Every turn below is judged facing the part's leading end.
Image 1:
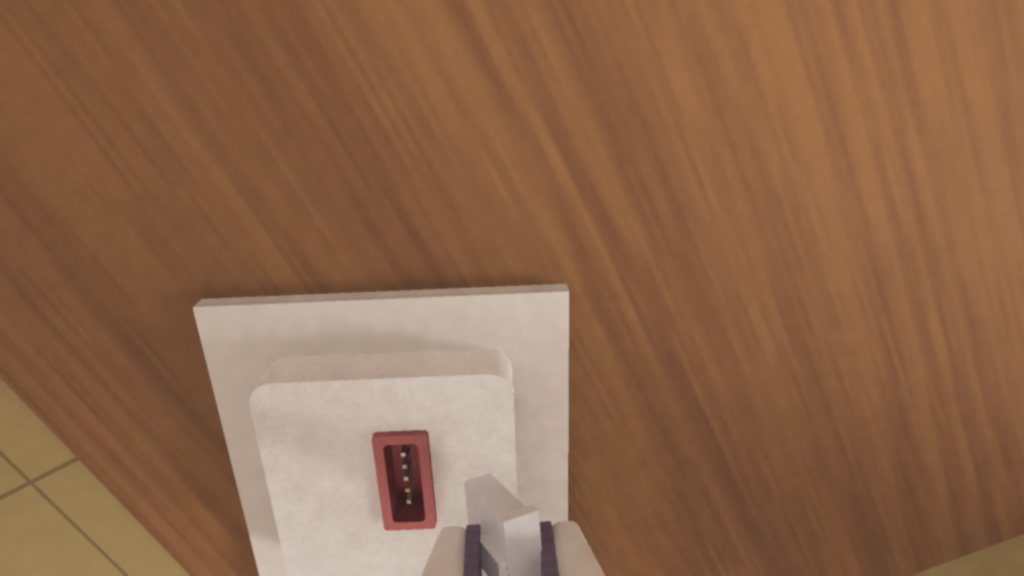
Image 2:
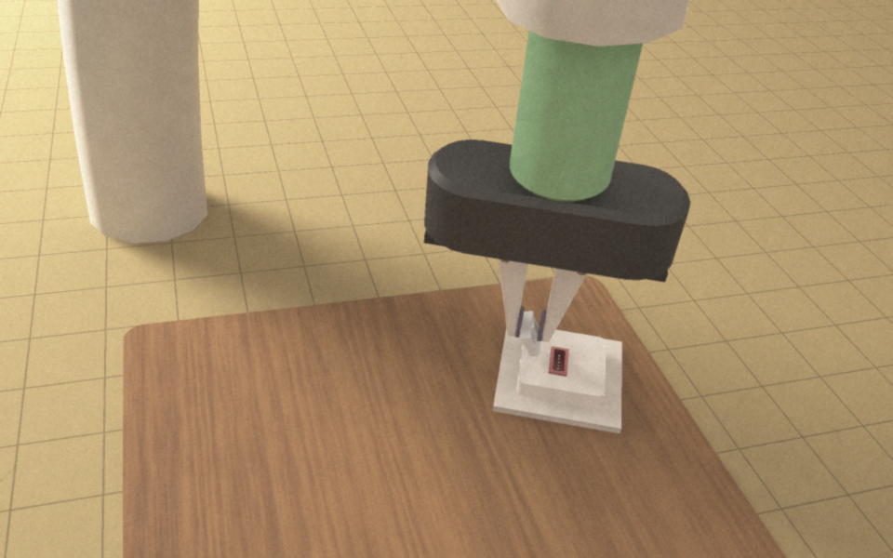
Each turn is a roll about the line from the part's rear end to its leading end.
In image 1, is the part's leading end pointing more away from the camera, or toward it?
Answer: Away
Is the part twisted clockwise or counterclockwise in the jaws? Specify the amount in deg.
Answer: Clockwise, 3°
